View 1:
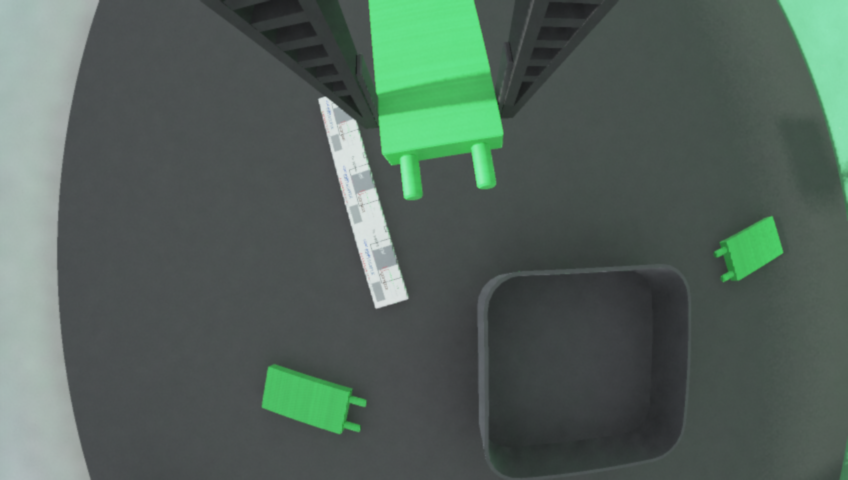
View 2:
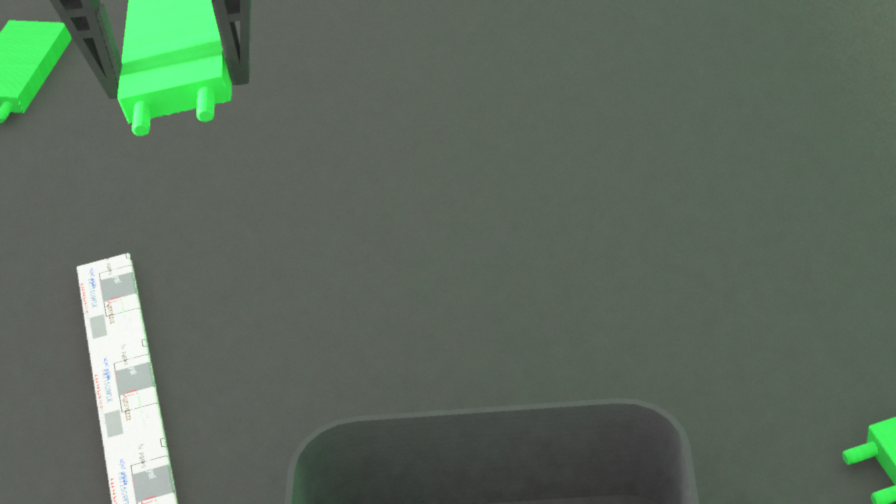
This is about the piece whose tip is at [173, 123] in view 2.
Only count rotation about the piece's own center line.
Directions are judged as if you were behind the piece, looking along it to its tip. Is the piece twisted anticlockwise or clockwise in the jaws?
clockwise
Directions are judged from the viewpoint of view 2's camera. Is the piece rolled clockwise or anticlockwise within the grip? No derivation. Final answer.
anticlockwise
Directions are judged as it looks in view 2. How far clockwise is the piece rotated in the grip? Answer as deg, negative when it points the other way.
-5
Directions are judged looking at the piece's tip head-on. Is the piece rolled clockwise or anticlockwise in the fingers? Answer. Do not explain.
anticlockwise
